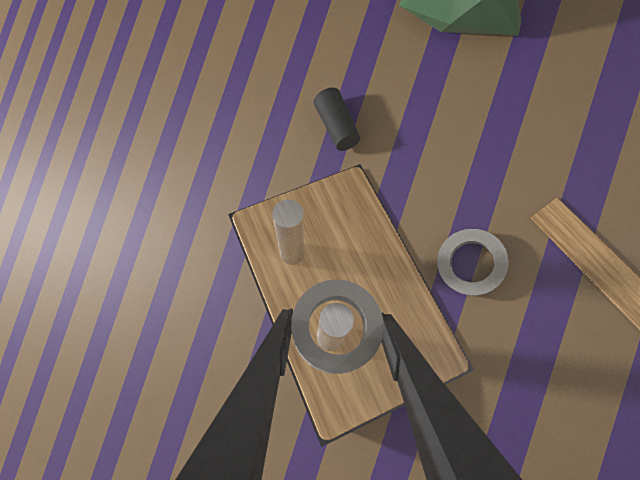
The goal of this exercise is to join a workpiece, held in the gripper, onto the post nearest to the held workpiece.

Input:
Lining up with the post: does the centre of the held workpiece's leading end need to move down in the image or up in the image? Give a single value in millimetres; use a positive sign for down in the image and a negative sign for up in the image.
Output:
-3.8

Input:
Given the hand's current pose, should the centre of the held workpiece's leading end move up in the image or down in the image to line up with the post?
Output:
up
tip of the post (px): (336, 319)
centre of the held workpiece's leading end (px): (336, 327)
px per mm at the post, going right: 2.2

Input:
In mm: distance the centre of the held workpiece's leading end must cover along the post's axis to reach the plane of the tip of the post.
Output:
Unclear from nearly end-on: roughly 0 to 10 mm. A side view would help.
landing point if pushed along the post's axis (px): (335, 328)
